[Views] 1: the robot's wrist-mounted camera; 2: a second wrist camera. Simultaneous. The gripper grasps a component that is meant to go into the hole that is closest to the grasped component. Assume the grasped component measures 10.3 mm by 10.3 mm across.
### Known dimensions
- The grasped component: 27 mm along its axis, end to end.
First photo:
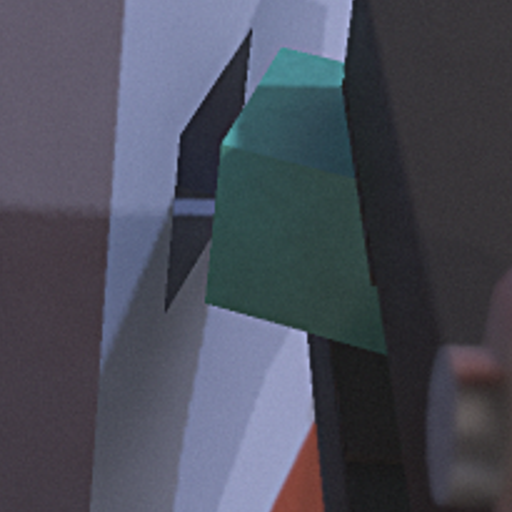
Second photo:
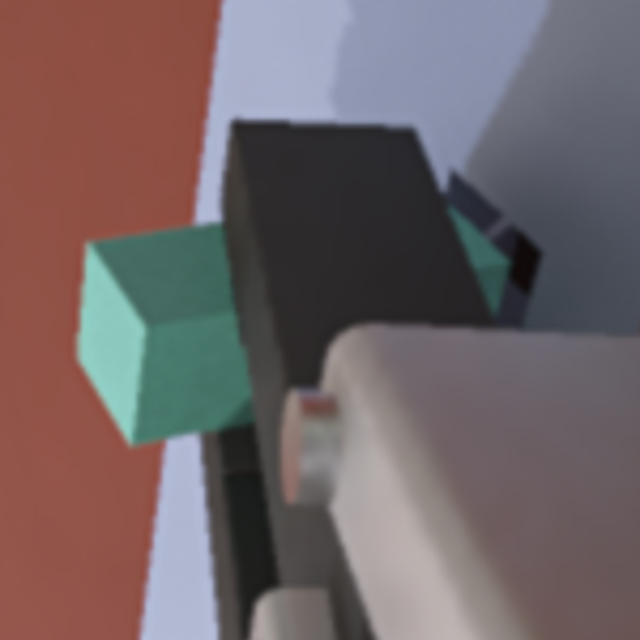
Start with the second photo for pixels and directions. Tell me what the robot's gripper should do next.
It's lined up and straight, so slide it straight in.
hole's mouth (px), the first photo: [208, 169]
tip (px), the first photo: [243, 174]
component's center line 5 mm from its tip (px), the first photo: [333, 197]
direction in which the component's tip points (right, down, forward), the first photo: [-0.92, -0.25, 0.31]
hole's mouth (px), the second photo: [478, 273]
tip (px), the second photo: [454, 281]
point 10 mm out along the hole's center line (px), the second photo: [359, 295]
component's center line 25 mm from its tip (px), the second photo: [141, 337]
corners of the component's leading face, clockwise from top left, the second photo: [431, 187], [509, 263], [478, 378], [405, 298]
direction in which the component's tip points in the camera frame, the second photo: [0.95, -0.15, 0.26]
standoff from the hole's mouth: 1.9 mm
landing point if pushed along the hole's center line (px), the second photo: [477, 277]
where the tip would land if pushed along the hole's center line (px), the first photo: [209, 165]
